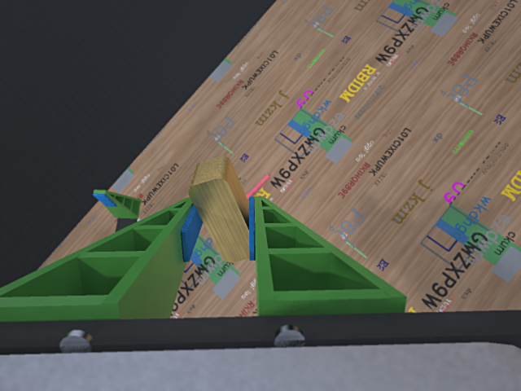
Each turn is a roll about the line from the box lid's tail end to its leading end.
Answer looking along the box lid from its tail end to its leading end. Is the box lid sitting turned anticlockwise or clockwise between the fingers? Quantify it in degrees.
Anticlockwise, 18°
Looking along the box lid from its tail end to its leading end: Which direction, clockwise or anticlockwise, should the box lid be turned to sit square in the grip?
Clockwise
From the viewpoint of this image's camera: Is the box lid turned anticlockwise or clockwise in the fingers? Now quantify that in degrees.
Anticlockwise, 18°
